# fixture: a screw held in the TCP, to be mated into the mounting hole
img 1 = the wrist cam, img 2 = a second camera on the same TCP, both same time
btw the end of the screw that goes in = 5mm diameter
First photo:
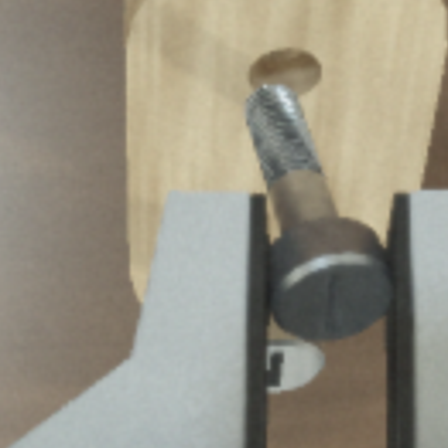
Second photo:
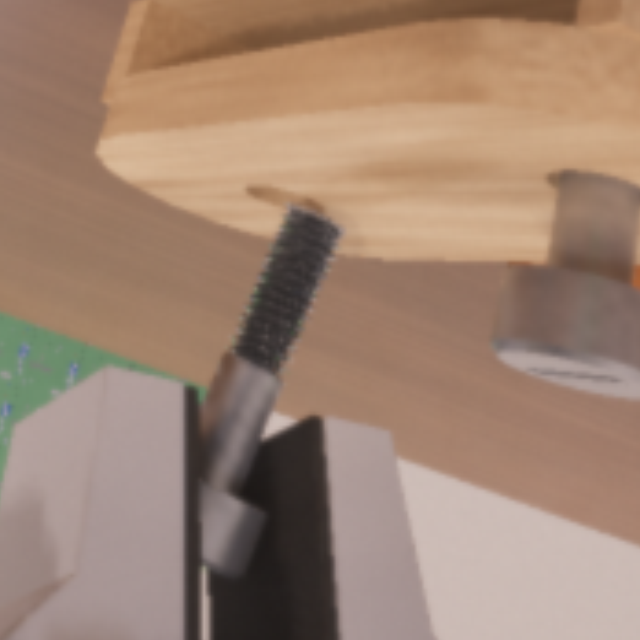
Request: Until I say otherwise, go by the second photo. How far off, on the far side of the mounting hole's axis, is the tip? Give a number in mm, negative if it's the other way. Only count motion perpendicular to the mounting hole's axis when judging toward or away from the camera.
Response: -1.6
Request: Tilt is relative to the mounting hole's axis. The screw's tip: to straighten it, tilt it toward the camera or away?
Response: Away, by 4°.
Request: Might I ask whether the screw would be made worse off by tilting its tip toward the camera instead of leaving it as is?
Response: Yes
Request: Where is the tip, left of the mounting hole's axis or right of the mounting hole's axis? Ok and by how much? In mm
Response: 2.6 mm right
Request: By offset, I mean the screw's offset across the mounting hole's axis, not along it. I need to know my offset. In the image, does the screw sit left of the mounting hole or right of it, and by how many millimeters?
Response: Right of it, 2.6 mm
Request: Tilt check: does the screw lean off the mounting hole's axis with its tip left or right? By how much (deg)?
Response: 10° right
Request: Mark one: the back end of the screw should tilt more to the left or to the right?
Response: right
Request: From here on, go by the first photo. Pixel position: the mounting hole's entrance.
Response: (285,74)
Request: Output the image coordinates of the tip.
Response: (270,104)
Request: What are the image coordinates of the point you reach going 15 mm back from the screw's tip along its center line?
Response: (307,216)
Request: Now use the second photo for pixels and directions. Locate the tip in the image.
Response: (317,216)
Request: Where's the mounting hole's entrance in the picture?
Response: (285,199)
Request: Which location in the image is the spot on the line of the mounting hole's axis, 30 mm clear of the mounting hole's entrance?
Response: (182,626)
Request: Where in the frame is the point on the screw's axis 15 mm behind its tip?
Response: (236,409)
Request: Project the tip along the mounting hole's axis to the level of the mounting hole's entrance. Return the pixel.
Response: (319,204)
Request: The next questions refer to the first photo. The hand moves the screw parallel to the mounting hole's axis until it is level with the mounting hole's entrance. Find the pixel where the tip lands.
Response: (269,97)
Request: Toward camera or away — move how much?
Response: 2.7 mm toward the camera.
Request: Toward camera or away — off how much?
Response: 2.7 mm away from the camera.
